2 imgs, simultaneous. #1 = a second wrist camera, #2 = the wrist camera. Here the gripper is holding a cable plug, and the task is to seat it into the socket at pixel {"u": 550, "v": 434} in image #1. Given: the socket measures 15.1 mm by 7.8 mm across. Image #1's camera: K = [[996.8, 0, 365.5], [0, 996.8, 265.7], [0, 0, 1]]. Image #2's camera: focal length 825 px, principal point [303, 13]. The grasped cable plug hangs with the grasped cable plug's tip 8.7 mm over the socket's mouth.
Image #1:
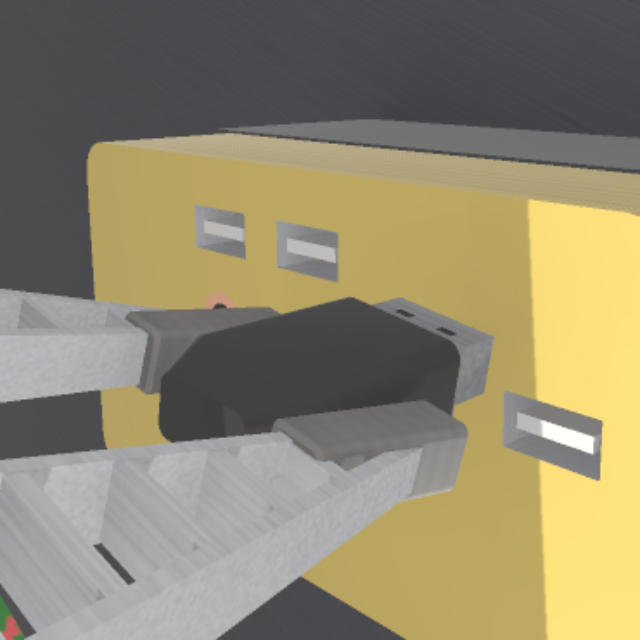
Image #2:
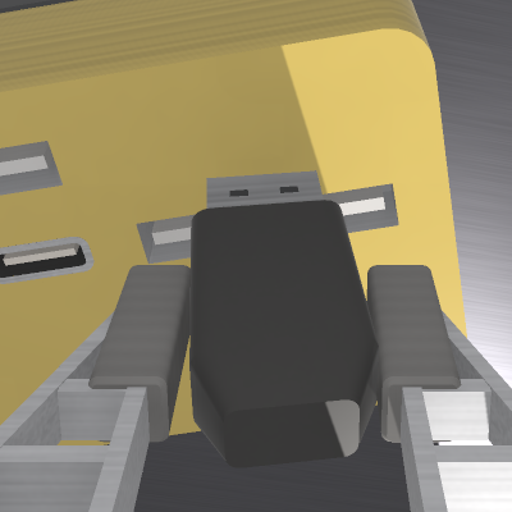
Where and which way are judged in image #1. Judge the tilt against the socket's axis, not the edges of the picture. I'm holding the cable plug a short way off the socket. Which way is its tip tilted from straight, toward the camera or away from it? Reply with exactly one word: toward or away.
away
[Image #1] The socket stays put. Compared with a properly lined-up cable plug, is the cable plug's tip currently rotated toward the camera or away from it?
The tip is rotated 5.0° away from the camera.
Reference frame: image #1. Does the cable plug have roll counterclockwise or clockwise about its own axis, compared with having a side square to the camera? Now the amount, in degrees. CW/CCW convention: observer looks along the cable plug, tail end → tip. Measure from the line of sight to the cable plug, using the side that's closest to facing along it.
35.3 deg clockwise
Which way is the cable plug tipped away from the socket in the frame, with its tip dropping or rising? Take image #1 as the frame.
rising
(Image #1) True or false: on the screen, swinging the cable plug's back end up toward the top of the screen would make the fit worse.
False
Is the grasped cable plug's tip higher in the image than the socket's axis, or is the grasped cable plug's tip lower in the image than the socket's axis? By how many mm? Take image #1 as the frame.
14.9 mm higher
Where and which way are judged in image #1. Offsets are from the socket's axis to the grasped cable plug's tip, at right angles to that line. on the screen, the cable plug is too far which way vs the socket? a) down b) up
b
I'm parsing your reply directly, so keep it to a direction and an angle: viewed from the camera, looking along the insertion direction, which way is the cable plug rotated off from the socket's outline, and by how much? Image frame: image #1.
clockwise 9.6°
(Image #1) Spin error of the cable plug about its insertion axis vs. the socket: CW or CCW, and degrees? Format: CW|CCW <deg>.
CW 9.6
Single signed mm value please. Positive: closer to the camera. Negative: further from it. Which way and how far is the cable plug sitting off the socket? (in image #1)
-3.8
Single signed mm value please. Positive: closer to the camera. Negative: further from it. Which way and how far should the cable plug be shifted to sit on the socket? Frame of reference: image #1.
3.8
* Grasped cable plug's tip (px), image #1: [442, 343]
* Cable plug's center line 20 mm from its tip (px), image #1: [330, 381]
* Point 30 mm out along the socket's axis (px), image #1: [374, 507]
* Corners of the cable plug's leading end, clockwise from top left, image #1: [401, 296], [495, 336], [485, 392], [393, 349]
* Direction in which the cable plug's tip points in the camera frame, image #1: [0.67, -0.15, 0.73]
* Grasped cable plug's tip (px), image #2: [262, 196]
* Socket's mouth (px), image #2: [346, 212]
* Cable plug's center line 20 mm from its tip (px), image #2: [275, 298]
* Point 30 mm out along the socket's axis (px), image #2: [365, 371]
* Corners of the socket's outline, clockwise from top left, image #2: [292, 199], [392, 183], [399, 225], [300, 240]
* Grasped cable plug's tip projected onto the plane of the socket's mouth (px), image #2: [263, 160]
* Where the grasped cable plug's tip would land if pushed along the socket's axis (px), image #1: [487, 330]
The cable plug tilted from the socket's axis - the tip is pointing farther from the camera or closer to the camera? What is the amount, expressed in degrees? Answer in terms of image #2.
1.1 deg farther
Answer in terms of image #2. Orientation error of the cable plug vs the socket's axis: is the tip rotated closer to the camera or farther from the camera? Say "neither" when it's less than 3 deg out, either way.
neither
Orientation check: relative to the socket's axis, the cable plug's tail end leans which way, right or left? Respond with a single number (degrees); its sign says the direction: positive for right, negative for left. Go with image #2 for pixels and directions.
5.3
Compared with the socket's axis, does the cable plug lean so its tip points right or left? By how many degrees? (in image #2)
5.3 deg left
